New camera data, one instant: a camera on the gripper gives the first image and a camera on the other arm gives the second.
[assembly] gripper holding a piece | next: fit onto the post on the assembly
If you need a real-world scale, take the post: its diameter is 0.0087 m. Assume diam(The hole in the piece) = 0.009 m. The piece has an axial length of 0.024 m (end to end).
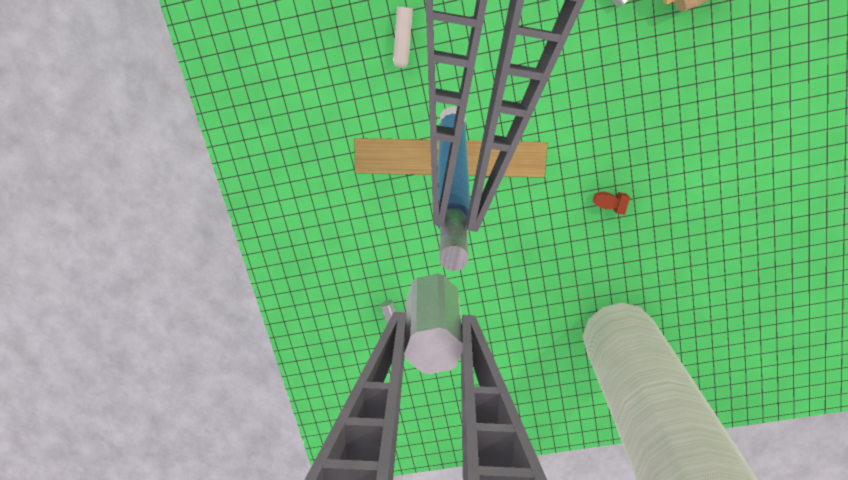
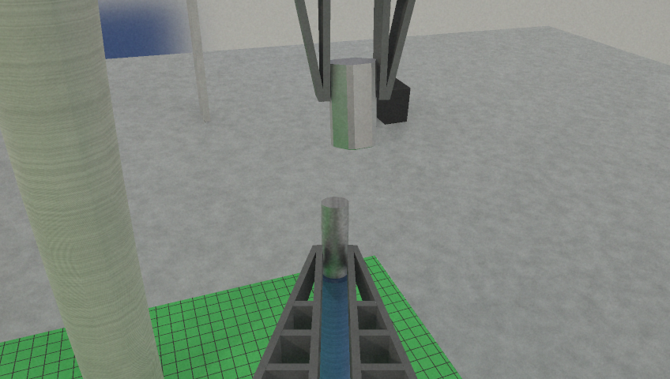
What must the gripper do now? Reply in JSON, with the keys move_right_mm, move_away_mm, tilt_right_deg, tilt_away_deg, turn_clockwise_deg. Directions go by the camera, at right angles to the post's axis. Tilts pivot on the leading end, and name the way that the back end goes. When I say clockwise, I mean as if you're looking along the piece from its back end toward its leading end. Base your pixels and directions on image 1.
{"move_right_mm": 5.9, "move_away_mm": -0.3, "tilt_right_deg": -2, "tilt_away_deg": 0, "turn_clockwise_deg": 0}
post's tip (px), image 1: (453, 258)
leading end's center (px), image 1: (432, 294)
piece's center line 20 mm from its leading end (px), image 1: (433, 341)
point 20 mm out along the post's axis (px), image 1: (454, 296)
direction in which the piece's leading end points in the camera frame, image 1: [0.00, -0.49, 0.87]
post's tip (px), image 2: (334, 202)
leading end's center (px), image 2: (354, 142)
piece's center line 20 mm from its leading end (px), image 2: (352, 75)
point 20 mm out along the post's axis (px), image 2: (334, 140)
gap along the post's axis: 18.8 mm
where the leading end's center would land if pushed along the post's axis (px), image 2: (353, 200)
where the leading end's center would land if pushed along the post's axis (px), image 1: (434, 259)
